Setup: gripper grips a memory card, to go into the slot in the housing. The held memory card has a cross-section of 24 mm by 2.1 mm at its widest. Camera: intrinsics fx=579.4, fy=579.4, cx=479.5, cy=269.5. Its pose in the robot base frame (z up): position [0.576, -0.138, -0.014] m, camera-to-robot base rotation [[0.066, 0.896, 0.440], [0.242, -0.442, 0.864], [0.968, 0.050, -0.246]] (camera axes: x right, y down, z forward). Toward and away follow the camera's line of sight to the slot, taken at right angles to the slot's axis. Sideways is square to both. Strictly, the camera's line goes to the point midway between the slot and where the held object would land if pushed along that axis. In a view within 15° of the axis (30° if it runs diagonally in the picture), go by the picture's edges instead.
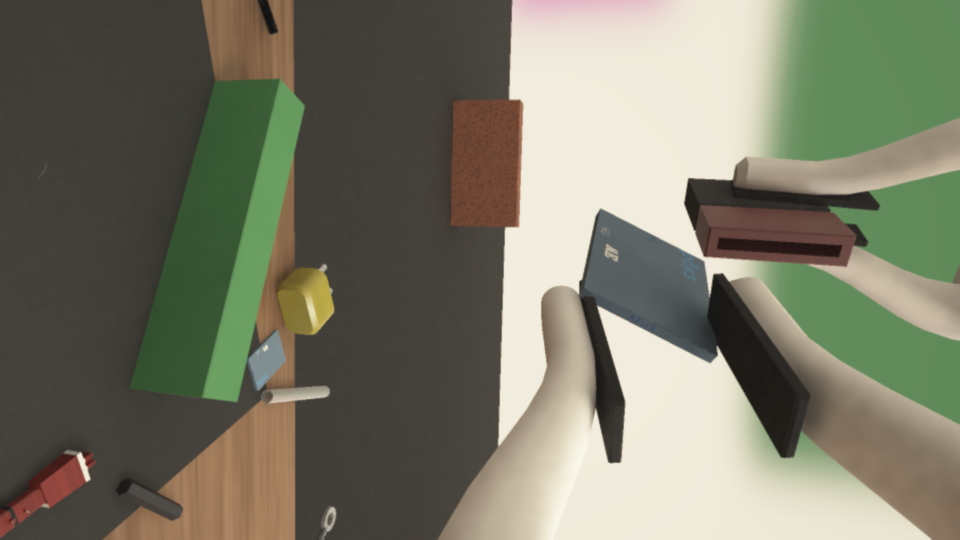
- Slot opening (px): (778, 247)
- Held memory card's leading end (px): (649, 238)
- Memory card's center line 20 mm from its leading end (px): (648, 287)
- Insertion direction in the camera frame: [0.18, -0.44, 0.88]
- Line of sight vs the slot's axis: 29°
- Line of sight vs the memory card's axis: 26°
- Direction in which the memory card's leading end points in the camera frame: [0.25, -0.49, 0.83]
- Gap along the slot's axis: 8.5 mm
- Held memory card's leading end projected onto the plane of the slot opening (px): (646, 222)
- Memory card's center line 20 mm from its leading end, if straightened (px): (658, 282)
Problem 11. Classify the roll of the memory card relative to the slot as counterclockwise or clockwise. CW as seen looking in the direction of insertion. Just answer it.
Clockwise
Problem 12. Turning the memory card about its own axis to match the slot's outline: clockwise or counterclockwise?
Counterclockwise
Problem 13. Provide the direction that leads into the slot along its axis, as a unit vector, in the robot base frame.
[0.00, 1.00, -0.06]
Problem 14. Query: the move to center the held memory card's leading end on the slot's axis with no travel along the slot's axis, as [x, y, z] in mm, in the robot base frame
[5.5, 1.7, 27.5]
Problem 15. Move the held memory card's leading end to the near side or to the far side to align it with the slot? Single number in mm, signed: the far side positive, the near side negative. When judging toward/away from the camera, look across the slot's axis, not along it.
17.0
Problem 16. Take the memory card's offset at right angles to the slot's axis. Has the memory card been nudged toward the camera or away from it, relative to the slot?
Toward it
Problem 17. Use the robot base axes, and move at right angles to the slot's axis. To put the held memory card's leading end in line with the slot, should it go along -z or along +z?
+z
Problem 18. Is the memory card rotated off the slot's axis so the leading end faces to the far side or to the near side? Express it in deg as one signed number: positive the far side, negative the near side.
-1
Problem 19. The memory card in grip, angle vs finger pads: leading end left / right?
Right
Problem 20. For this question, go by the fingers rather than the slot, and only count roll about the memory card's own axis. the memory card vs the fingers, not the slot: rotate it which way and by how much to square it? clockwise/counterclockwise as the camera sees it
counterclockwise, 27°
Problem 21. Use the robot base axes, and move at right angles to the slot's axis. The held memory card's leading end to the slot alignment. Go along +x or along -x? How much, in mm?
+x, 5.5 mm
